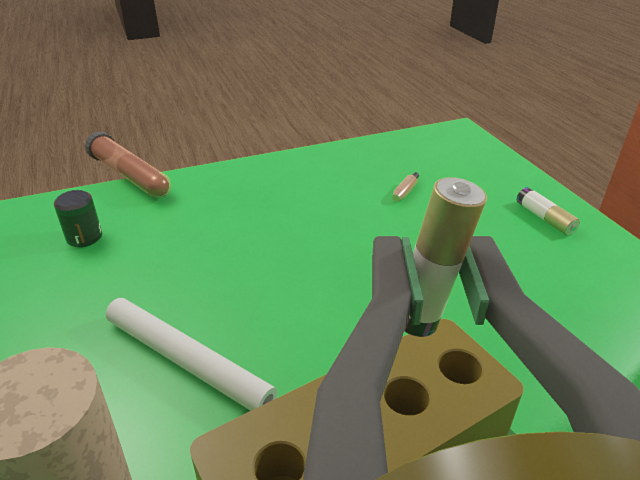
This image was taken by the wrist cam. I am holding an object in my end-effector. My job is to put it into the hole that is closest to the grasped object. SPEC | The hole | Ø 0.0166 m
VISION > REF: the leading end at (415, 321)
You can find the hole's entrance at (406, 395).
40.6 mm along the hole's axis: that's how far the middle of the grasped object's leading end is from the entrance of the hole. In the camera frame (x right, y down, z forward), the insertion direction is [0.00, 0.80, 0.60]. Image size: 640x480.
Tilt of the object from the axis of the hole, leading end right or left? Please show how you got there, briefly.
Leading end at (415, 321)
50 mm back along its center line: (460, 190)
If it were straight, that would be at (435, 188)
The difference has a component of 25.7 px right
At about 3.83 px/mm, that's 25.7 / 3.83 = 6.7 mm
Its top leans asin(6.7 / 50) = 8° that way, so its leading end points left
Answer: Left

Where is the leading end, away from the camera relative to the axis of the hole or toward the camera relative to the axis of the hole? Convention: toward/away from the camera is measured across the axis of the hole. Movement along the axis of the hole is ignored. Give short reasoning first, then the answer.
Leading end at (415, 321), hole at (406, 395)
Gap along the axis ≈ 40.6 mm
Pushed straight in, it lands at (403, 399)
Its miss has a component of 5.0 px toward the camera
Scale that way ≈ 2.21 px/mm
Offset = 5.0 / 2.21 = 2.3 mm
Answer: Toward
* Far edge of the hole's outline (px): (409, 377)
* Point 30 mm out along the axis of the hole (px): (415, 339)
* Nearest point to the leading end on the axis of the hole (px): (418, 316)
